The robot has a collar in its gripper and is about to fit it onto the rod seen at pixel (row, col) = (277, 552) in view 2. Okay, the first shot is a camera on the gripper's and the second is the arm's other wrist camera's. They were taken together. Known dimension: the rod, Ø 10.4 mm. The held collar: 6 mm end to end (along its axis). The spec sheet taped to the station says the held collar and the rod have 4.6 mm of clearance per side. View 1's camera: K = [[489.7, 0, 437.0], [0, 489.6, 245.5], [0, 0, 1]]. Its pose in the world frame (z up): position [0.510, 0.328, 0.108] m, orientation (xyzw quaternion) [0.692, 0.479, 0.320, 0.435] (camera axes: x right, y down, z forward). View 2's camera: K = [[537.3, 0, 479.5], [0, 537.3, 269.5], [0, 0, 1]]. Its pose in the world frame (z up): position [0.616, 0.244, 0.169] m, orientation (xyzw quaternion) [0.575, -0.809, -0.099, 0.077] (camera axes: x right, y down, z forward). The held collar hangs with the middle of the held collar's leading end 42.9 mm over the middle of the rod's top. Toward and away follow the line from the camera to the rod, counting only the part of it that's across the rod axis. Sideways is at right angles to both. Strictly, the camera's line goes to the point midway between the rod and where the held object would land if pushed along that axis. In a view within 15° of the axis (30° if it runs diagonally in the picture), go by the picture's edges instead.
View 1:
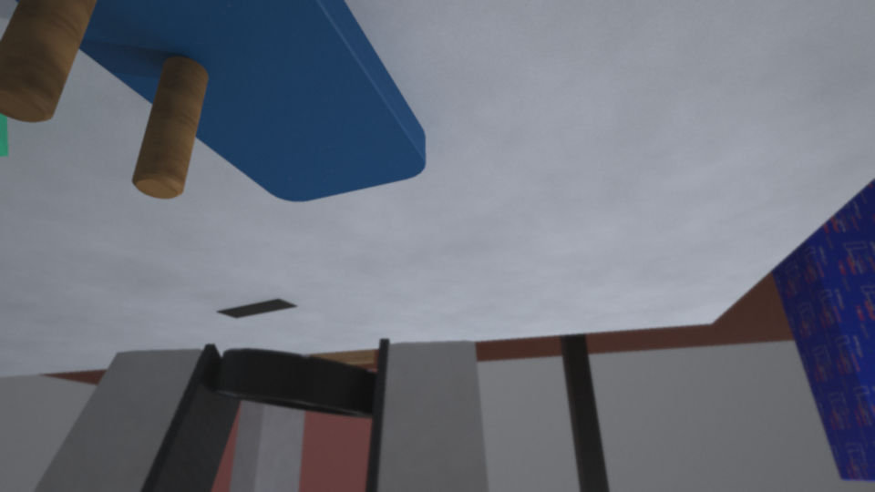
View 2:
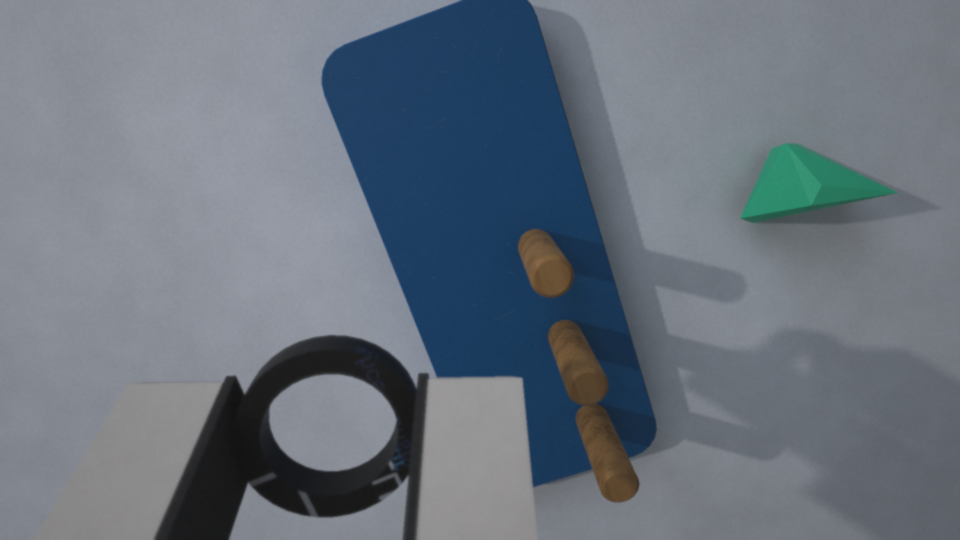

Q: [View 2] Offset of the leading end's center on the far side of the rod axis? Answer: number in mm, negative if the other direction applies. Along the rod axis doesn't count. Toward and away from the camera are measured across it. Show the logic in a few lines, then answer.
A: View 2: leading end at (334, 415), rod at (552, 277)
View 1: leading end at (307, 366), rod at (157, 189)
Let g be the gap along the axis, d the offset away from view 2's camera, and s the offset to the right in view 2
s ≈ -39.8 mm
In view 2 it looks 3.2 mm out along the axis: 0.3 g + 0.81 d + 0.51 s = 3.2
In view 1 it looks 23.5 mm out along the axis: 0.89 g - 0.4 d + 0.23 s = 23.5
Solving: g = 42.6 mm, d = 13.2 mm
Answer: 13.2
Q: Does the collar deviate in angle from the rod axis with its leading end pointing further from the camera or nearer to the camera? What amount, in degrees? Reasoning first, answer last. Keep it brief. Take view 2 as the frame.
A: Leading end at (334, 415)
10 mm back along its center line: (328, 449)
If it were straight, that would be at (316, 451)
The difference has a component of 2.1 px nearer to the camera
At about 6.27 px/mm, that's 2.1 / 6.27 = 0.3 mm
Its back end leans asin(0.3 / 10) = 2° that way, so its leading end points further from the camera
Answer: Further, 2°
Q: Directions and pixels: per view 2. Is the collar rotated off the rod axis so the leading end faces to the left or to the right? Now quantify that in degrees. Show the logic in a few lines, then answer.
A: Leading end at (334, 415)
10 mm back along its center line: (328, 449)
If it were straight, that would be at (316, 451)
The difference has a component of 11.2 px to the right
At about 7.13 px/mm, that's 11.2 / 7.13 = 1.6 mm
Its back end leans asin(1.6 / 10) = 9° that way, so its leading end points to the left
Answer: Left, 9°
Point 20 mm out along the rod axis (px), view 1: (136, 271)
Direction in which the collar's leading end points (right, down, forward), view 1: [0.13, -0.91, 0.39]
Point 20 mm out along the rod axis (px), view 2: (566, 304)
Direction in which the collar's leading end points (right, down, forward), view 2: [-0.17, -0.22, 0.96]
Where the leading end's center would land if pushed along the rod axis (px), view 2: (380, 322)
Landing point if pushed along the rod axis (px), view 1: (325, 156)
